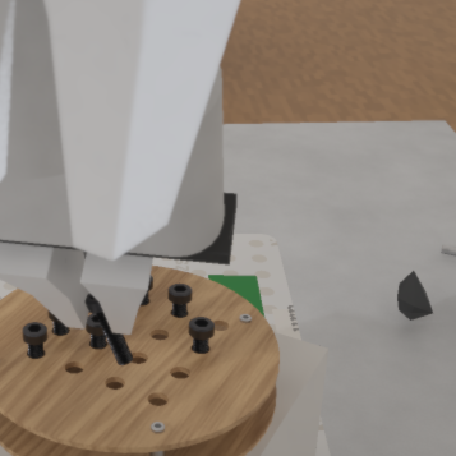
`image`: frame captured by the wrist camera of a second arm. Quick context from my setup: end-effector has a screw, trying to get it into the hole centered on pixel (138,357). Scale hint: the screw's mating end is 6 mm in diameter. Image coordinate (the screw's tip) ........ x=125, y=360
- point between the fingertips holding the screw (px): x=102, y=315
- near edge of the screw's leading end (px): x=125, y=365
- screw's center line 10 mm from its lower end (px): x=115, y=337
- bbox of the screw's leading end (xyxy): [117, 355, 133, 365]
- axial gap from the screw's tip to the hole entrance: 10.8 mm
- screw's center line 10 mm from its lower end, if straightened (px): x=125, y=336
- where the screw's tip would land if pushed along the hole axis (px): x=125, y=385
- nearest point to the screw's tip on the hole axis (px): x=138, y=333
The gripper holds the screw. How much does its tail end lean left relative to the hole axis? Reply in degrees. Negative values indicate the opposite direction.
+20
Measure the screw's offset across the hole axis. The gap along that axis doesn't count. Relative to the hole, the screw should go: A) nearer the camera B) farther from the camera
B
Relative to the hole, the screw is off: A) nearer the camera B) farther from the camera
A
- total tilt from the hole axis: 21 degrees
